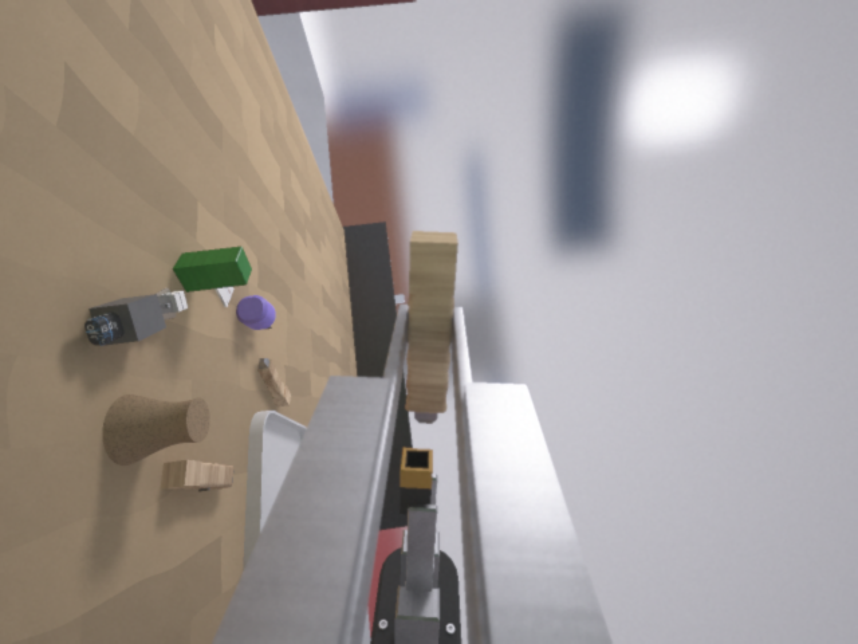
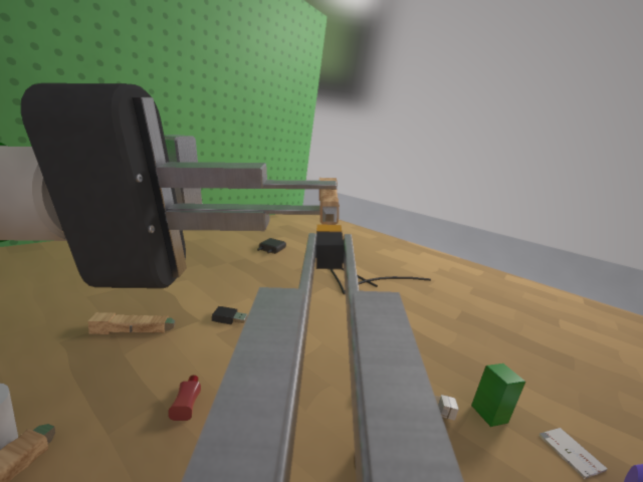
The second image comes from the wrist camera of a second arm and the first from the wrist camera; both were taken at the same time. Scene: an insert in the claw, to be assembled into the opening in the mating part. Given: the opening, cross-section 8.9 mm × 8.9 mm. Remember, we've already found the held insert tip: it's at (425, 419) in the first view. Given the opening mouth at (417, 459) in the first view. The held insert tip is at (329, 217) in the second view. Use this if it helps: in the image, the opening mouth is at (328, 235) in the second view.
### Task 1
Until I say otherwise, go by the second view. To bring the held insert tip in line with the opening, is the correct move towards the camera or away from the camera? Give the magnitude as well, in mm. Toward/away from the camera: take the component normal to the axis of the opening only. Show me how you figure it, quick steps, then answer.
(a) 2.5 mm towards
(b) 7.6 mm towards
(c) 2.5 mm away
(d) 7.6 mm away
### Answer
The second view: tip at (329, 217), opening at (328, 235)
The first view: tip at (425, 419), opening at (417, 459)
Let g be the gap along the axis, d the offset away from the second view's camera, and s the offset to the right in the second view
s ≈ 1.3 mm
In the second view it looks 10.1 mm out along the axis: 0.41 g - 0.91 d + 0.01 s = 10.1
In the first view it looks 14.1 mm out along the axis: 0.7 g + 0.07 d + 0.71 s = 14.1
Solving: g = 19.1 mm, d = -2.5 mm
Final answer: c
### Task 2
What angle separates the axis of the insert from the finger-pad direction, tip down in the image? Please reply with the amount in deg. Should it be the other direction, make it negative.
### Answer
0
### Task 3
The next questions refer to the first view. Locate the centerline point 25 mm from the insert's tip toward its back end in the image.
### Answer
(428, 362)
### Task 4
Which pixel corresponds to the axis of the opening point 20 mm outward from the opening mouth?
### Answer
(418, 418)
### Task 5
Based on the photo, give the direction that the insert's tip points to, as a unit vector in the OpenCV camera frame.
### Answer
[-0.03, 0.91, 0.42]
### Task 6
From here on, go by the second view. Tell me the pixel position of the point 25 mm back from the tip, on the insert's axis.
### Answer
(328, 204)
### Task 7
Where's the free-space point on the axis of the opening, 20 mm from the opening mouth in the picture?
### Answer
(327, 221)
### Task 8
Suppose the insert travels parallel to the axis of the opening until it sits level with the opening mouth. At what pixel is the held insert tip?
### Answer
(330, 230)
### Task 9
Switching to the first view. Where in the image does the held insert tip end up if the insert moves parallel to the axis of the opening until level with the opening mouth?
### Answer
(423, 457)
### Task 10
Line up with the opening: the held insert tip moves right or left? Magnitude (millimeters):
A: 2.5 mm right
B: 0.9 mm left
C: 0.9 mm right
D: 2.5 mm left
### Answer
D
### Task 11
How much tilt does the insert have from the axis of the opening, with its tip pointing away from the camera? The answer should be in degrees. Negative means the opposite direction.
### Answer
0
